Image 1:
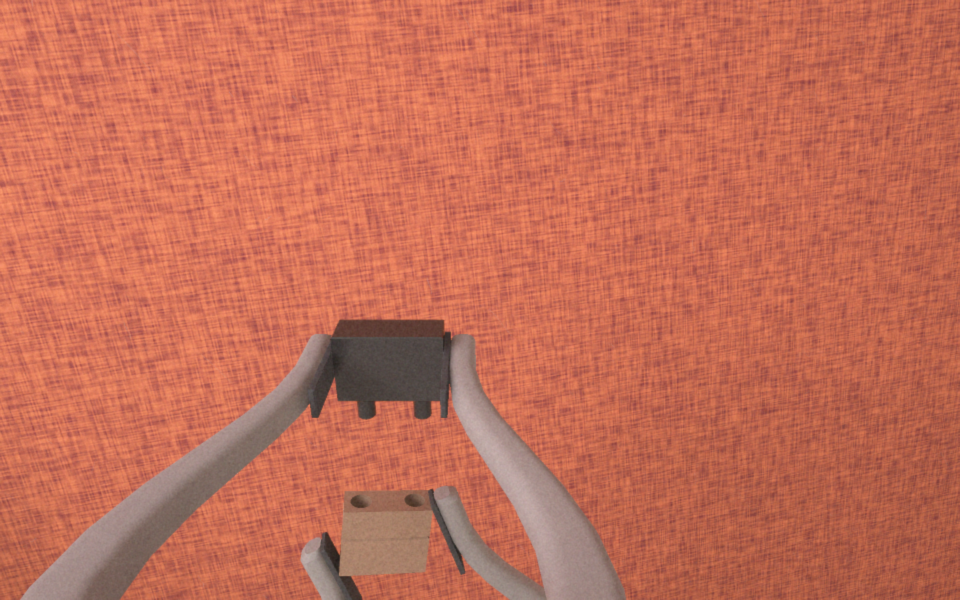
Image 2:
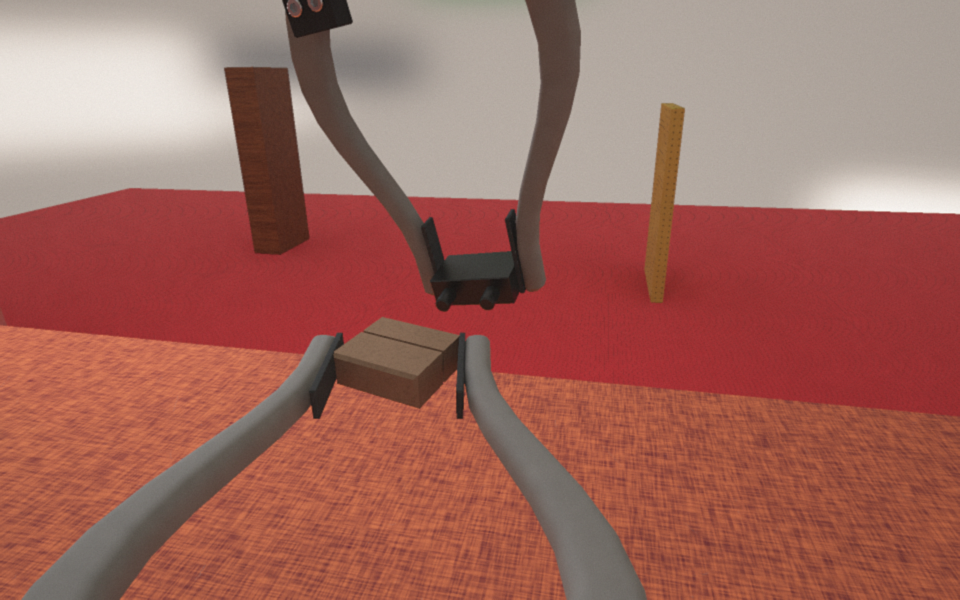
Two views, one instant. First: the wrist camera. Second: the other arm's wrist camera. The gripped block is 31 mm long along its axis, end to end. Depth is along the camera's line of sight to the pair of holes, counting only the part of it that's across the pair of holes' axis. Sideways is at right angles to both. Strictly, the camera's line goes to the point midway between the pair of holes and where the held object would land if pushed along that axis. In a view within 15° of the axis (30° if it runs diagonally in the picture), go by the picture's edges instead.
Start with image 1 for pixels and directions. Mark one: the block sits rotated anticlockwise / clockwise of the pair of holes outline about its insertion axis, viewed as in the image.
clockwise

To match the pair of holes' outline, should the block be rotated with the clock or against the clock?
against

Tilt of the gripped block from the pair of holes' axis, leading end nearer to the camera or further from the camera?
further

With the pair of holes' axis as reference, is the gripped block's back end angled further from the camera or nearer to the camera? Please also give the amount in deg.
nearer, 8°

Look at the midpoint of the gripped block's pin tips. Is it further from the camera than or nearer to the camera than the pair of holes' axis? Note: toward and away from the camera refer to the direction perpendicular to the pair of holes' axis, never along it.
further
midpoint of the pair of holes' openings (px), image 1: (388, 500)
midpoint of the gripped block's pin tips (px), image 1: (395, 415)
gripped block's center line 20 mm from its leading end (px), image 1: (391, 361)
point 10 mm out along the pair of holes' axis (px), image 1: (390, 474)
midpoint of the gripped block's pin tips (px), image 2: (463, 305)
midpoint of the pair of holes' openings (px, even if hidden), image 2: (420, 340)
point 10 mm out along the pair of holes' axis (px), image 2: (436, 327)
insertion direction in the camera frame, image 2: [-0.43, 0.38, -0.82]
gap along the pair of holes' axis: 30.7 mm
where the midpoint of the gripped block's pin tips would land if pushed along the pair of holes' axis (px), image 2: (419, 343)
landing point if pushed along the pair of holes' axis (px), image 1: (387, 498)
